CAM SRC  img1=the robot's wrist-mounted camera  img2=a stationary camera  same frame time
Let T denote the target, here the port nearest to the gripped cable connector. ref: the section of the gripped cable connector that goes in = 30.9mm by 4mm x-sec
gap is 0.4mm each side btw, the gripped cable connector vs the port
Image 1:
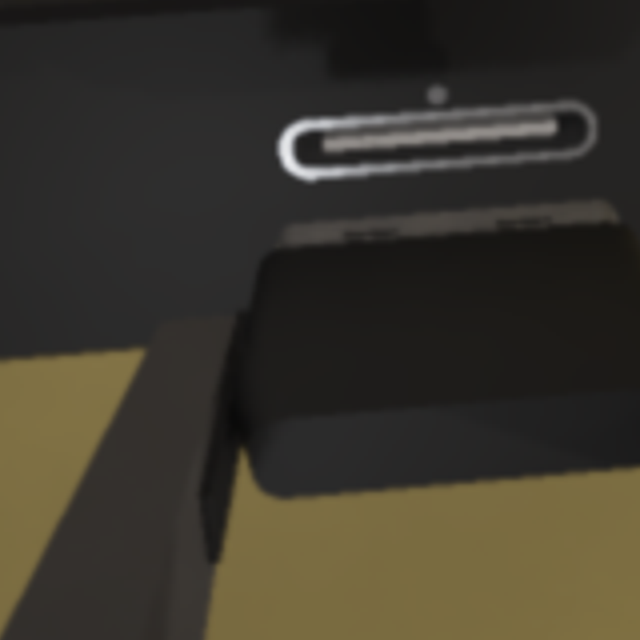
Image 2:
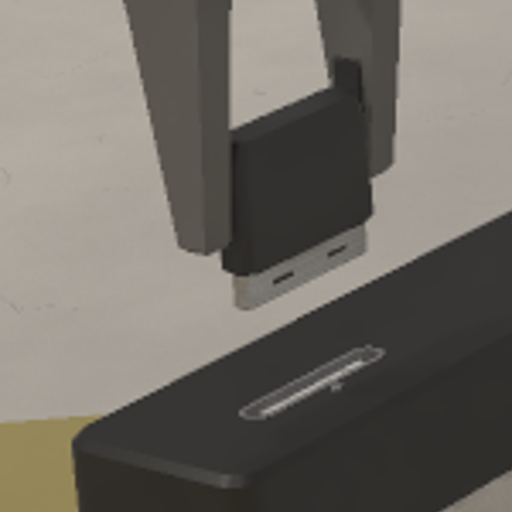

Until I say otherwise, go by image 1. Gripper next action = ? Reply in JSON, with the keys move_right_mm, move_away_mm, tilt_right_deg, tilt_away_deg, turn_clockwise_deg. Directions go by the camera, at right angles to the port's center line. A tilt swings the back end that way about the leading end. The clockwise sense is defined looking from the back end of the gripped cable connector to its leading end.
{"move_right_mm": -0.1, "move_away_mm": -0.3, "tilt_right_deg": 0, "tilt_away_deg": 0, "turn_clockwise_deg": 0}
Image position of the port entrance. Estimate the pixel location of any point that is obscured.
[440, 139]
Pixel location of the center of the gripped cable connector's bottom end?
[447, 231]
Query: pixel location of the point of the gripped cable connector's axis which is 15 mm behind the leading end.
[454, 324]
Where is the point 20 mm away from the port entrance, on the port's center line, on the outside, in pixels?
[446, 234]
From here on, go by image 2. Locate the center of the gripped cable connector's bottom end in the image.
[302, 279]
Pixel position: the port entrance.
[313, 382]
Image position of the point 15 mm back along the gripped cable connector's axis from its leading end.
[295, 195]
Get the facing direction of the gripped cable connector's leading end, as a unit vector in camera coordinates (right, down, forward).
[0.02, 0.96, 0.29]
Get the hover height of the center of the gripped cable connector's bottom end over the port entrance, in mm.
18.8
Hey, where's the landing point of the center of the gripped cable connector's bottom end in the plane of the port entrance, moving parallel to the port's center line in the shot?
[311, 382]
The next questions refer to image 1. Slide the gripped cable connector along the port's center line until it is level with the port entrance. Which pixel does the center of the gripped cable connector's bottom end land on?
[441, 142]
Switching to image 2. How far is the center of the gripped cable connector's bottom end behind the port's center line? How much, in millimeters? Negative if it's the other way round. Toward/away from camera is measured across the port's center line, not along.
0.1
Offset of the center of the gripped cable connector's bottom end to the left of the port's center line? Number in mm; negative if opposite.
0.3
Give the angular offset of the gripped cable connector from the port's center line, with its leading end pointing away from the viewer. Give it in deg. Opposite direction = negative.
0
